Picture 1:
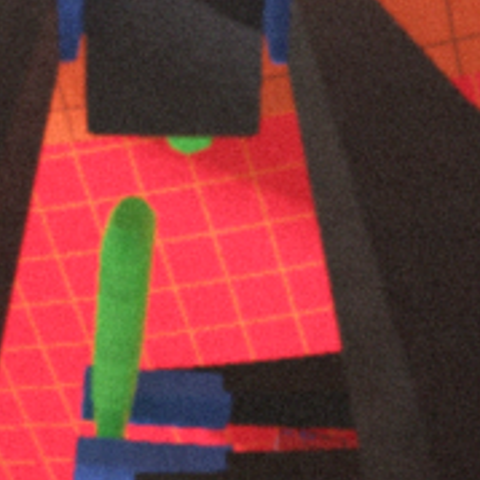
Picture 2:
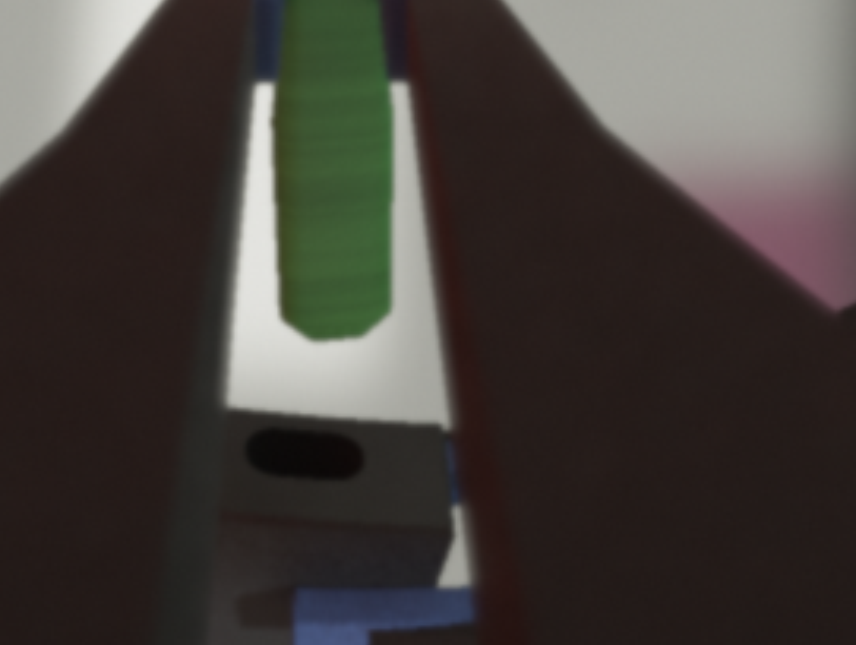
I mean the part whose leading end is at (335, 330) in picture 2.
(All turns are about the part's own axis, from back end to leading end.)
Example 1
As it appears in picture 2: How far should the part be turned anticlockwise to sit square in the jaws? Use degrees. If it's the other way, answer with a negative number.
-8

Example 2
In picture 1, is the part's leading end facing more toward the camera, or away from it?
toward
